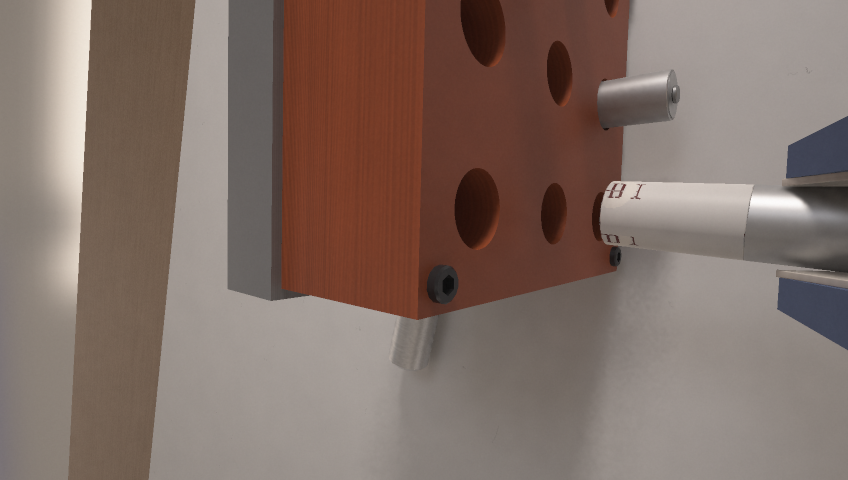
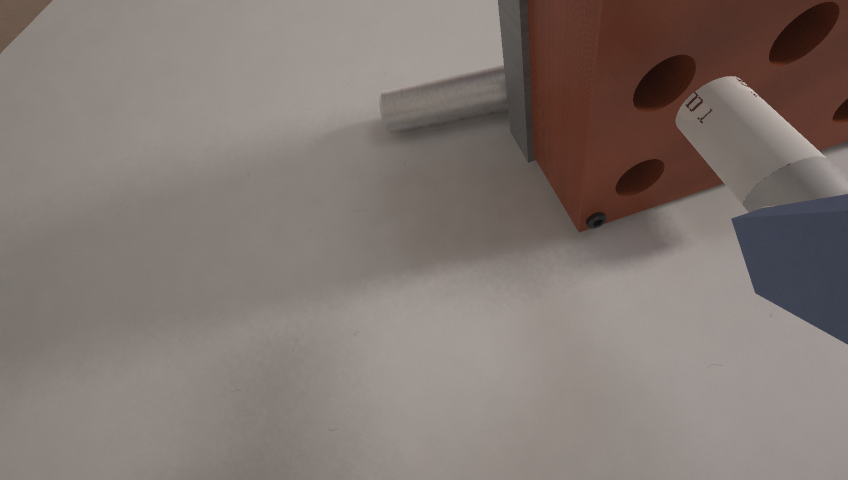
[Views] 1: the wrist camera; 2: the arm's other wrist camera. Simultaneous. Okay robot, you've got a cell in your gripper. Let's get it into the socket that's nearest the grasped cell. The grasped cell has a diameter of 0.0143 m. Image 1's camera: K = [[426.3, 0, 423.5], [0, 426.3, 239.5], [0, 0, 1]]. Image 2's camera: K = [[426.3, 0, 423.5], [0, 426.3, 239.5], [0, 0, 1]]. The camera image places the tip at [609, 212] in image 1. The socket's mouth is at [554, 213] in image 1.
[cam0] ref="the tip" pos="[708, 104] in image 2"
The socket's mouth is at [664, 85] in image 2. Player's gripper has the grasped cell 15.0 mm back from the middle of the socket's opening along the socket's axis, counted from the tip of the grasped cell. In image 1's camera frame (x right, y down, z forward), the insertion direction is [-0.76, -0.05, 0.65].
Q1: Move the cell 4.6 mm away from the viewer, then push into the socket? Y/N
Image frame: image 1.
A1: No. Tilt the cell's rear end 4° toward the top of the picture, pivoting on its tip. Then make that move, and push it straight in.
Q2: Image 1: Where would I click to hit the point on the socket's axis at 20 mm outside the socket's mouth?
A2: [639, 214]
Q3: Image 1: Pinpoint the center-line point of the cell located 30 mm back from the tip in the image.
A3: [782, 225]
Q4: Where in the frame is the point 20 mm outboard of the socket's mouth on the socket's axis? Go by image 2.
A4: [715, 134]
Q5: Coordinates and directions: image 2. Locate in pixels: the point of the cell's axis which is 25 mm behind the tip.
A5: [784, 185]
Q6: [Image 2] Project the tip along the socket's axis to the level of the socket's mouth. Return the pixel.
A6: [669, 68]
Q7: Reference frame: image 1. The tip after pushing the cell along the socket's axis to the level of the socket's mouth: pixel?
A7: [547, 212]
